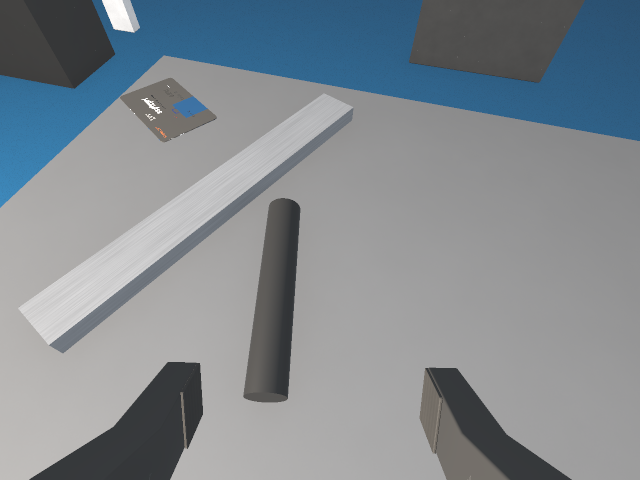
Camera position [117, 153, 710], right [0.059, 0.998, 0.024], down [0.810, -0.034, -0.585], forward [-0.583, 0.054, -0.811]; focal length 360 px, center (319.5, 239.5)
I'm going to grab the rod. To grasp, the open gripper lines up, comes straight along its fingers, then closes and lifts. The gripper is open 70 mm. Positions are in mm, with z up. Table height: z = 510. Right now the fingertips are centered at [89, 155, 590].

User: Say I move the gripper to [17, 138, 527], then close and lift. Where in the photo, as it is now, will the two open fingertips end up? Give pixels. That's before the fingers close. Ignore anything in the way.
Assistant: [213, 285] and [335, 288]

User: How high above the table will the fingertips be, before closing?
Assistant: 17 mm

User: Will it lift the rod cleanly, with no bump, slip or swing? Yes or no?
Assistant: Yes
